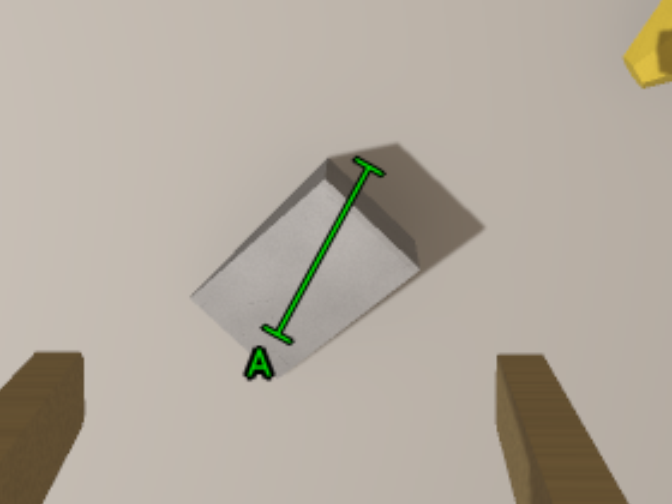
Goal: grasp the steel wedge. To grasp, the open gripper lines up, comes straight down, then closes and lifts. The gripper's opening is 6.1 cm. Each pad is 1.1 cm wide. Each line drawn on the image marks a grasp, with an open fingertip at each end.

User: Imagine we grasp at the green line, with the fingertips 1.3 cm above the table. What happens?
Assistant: It slips out of the fingers as they lift.
